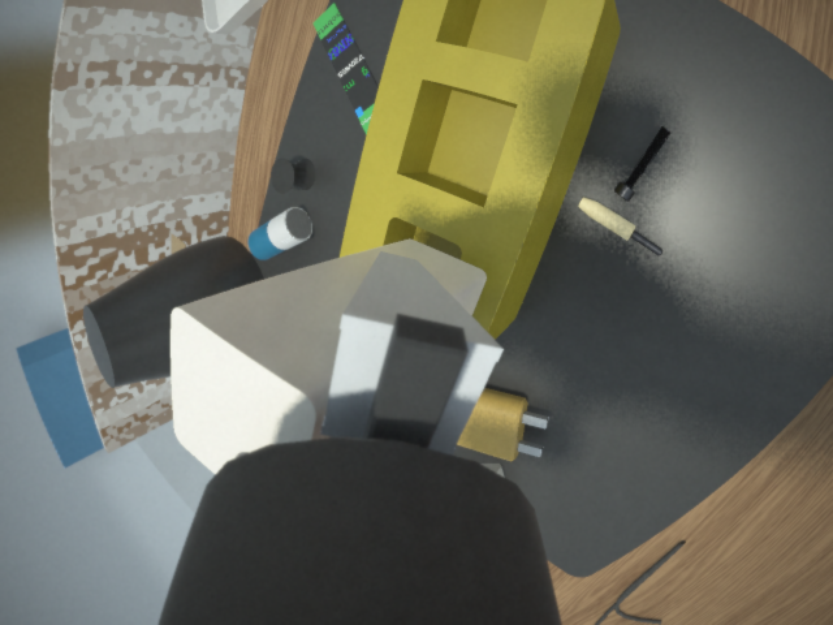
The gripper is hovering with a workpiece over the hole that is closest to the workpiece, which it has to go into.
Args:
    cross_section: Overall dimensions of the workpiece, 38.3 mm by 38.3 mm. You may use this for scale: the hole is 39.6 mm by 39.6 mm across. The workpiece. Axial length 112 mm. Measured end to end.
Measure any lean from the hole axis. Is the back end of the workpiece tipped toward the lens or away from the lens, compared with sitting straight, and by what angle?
Toward the lens, 8°
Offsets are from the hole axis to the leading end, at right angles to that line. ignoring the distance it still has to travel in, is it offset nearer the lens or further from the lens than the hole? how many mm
nearer the lens, 11.3 mm
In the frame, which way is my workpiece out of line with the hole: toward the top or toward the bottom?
bottom
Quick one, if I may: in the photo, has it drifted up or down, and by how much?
Down, 13.5 mm
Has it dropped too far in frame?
Yes
